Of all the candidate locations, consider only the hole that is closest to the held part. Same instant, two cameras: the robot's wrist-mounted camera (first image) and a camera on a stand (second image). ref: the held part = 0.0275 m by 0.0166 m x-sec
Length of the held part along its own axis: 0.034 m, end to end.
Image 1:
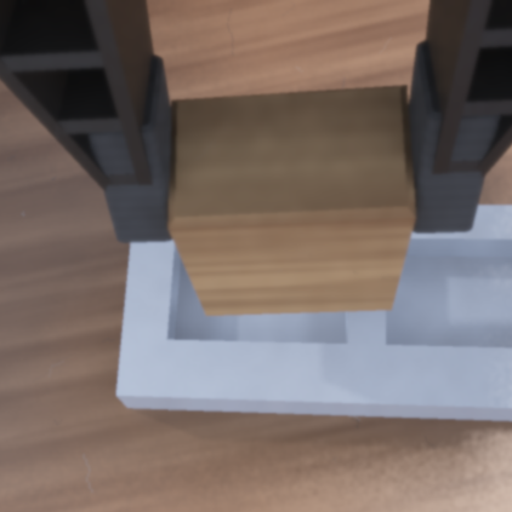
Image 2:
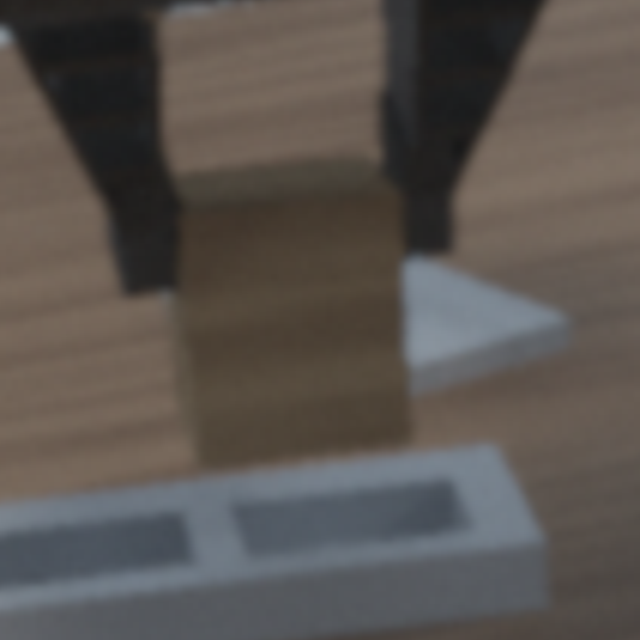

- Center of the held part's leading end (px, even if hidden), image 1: [296, 263]
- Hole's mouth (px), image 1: [258, 288]
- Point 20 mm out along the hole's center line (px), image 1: [251, 237]
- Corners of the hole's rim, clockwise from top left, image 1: [175, 236], [348, 237], [347, 343], [166, 339]
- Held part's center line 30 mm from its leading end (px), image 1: [289, 168]
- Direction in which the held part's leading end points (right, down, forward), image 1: [0.12, 0.27, 0.96]
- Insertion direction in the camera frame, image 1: [0.10, 0.29, 0.95]
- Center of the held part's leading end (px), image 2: [295, 438]
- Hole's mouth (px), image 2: [351, 517]
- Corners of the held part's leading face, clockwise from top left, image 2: [187, 431], [381, 409], [404, 446], [205, 469]
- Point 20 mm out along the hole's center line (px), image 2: [340, 370]
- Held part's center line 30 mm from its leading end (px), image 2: [280, 209]
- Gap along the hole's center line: 11.5 mm
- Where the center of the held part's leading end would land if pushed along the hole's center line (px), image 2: [302, 522]
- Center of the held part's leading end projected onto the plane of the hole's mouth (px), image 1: [297, 290]
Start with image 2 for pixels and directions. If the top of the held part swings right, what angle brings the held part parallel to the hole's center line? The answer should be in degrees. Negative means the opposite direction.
-1
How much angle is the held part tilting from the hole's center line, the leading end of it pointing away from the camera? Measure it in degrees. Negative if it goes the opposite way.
-1
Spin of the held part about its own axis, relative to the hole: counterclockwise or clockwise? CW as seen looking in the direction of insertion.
Counterclockwise
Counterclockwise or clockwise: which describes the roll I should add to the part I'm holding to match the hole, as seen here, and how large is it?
Clockwise, 3°.
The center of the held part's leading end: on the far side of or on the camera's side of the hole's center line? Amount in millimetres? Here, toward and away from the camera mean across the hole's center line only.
Camera's side, 0.4 mm
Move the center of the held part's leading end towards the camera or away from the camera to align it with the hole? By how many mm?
Away, 0.4 mm
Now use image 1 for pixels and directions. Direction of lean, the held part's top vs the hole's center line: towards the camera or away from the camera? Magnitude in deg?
Towards, 1°
